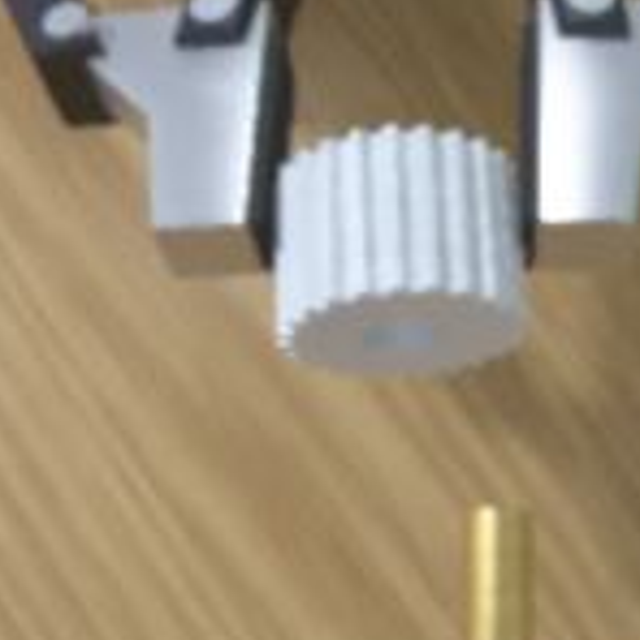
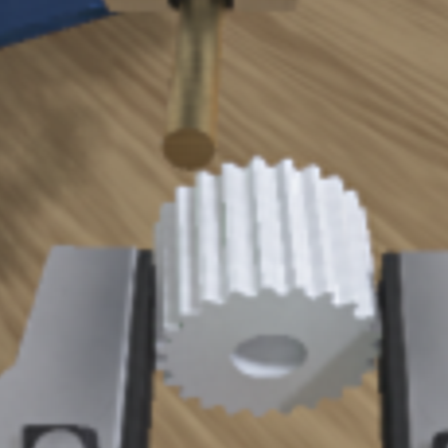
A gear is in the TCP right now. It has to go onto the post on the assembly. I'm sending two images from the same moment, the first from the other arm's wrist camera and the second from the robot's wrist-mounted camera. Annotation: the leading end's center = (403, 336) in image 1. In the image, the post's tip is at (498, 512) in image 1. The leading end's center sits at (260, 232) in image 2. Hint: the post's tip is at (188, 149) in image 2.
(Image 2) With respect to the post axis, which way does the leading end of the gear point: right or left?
Left
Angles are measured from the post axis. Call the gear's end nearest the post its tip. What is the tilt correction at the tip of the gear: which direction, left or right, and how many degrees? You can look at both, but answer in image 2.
Right, 4°
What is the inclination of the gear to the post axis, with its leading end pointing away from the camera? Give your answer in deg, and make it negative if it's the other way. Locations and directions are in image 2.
-9
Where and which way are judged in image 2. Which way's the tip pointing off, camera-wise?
Toward the camera.
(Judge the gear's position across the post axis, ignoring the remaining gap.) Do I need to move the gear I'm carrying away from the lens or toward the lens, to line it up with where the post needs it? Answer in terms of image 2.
I need to move it away from the lens.
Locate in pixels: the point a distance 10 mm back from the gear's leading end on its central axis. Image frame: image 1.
(398, 243)
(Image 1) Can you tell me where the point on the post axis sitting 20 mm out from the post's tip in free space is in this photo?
(498, 305)
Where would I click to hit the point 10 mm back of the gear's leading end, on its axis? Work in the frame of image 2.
(265, 304)
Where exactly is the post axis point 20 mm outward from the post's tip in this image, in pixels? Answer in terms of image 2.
(179, 258)
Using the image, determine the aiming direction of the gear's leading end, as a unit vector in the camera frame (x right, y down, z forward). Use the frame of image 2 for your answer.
[-0.06, -0.76, 0.65]
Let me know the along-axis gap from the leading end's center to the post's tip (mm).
16.7
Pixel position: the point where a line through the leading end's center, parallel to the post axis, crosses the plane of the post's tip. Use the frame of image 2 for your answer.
(260, 142)
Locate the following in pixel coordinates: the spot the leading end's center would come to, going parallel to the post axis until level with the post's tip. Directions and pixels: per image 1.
(402, 511)
